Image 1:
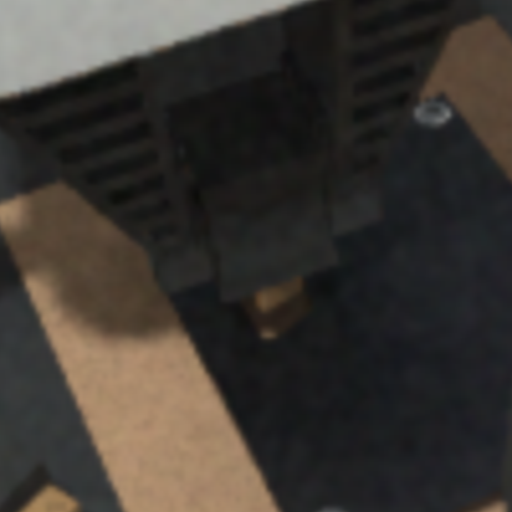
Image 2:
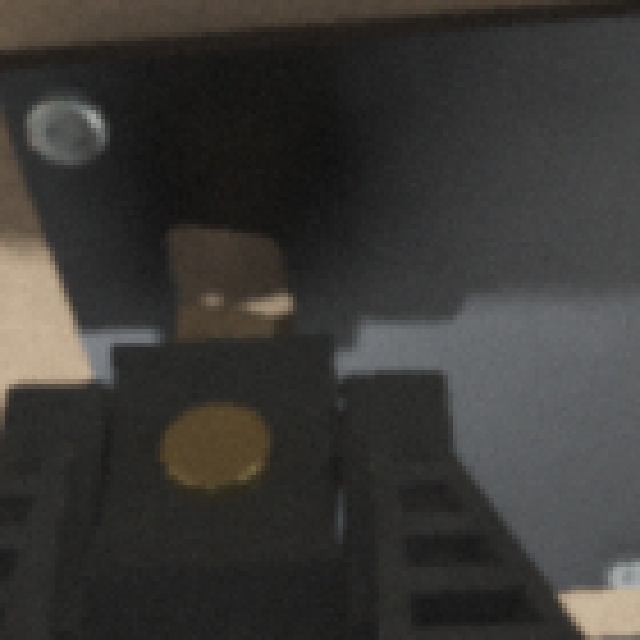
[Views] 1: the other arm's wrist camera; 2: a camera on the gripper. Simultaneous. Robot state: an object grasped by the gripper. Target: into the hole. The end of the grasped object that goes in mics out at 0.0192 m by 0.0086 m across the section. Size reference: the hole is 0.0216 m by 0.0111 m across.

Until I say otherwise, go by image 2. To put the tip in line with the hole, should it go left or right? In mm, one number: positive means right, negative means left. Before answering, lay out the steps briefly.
Tip at (235, 369), hole at (235, 307)
Gap along the axis ≈ 6.9 mm
Pushed straight in, it lands at (237, 320)
Its miss has a component of 2.7 px right
Scale that way ≈ 9.98 px/mm
Offset = 2.7 / 9.98 = 0.3 mm
Final answer: -0.3

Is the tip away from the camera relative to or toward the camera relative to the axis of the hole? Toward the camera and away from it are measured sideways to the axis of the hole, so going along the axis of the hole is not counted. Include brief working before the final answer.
Image 2: tip at (235, 369), hole at (235, 307)
Image 1: tip at (267, 268), hole at (268, 287)
Let g be the gap along the axis, d the offset away from image 2's camera, and s the offset to the right in image 2
s ≈ 0.3 mm
In image 2 it looks 6.0 mm out along the axis: 0.68 g + 0.73 d = 6.0
In image 1 it looks 3.2 mm out along the axis: 0.66 g - 0.75 d + 0.04 s = 3.2
Solving: g = 6.9 mm, d = 1.8 mm
Final answer: Away
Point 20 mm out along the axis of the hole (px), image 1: (251, 207)
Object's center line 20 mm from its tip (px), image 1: (250, 182)
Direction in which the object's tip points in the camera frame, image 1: [0.07, 0.56, 0.83]
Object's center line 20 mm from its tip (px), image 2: (230, 530)
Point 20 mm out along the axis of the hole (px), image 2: (228, 460)
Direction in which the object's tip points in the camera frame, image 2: [-0.05, -0.75, 0.66]
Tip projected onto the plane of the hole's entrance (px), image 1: (272, 293)

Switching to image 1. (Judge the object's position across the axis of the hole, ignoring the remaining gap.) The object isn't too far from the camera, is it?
No, it isn't.
